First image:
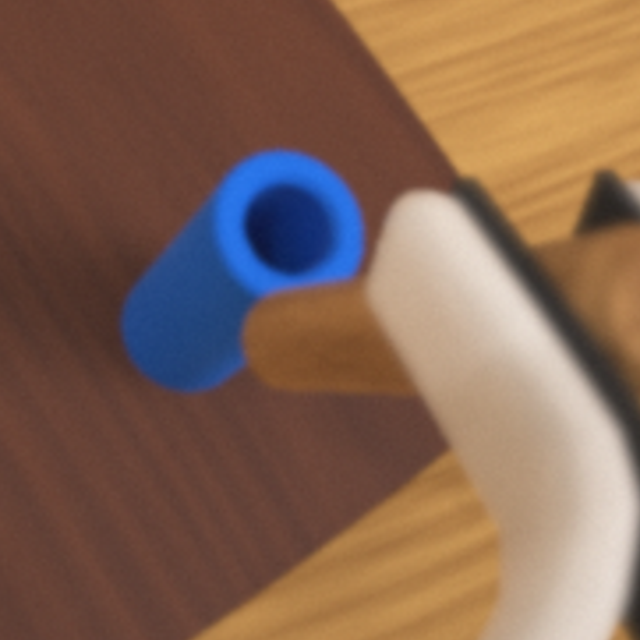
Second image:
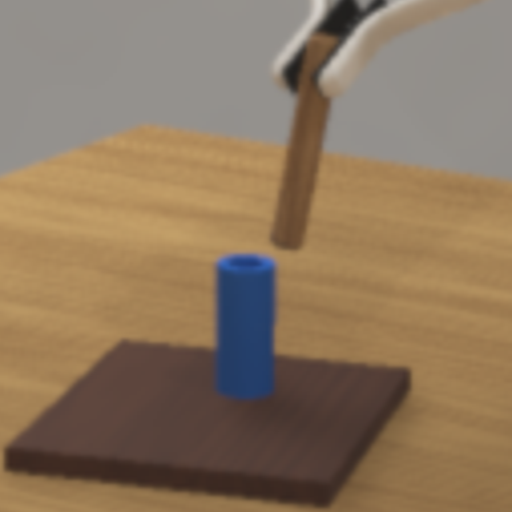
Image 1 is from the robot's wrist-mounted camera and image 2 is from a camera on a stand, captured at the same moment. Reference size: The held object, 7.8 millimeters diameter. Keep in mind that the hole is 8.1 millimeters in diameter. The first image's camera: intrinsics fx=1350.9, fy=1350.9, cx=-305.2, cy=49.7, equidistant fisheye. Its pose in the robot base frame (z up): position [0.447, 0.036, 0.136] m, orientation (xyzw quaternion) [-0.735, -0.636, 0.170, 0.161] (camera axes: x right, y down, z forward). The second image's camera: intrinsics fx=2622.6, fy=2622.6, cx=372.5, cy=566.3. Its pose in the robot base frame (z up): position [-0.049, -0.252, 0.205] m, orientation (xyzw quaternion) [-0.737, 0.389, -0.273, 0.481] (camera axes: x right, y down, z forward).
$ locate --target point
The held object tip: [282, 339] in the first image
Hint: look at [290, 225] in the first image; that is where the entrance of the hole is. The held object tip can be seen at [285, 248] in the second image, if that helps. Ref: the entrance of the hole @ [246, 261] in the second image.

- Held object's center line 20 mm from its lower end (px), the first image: [392, 332]
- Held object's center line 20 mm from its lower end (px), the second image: [301, 162]
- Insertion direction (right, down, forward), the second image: [-0.03, 0.92, 0.39]
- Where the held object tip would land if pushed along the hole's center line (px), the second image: [285, 256]
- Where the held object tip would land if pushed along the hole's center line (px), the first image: [275, 345]

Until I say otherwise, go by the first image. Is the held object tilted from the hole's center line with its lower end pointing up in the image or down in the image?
Up

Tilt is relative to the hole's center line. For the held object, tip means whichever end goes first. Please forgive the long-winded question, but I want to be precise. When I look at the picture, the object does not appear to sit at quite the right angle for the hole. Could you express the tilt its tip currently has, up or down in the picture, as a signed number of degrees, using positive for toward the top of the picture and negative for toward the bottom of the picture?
+14°

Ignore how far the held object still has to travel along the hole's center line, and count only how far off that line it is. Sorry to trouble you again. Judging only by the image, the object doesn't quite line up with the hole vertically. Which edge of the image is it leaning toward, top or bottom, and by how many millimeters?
Bottom, 9.9 mm

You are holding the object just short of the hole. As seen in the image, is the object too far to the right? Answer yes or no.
No

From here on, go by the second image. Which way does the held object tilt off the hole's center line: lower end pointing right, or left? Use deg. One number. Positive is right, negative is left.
-10

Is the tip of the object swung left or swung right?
It's swung left.
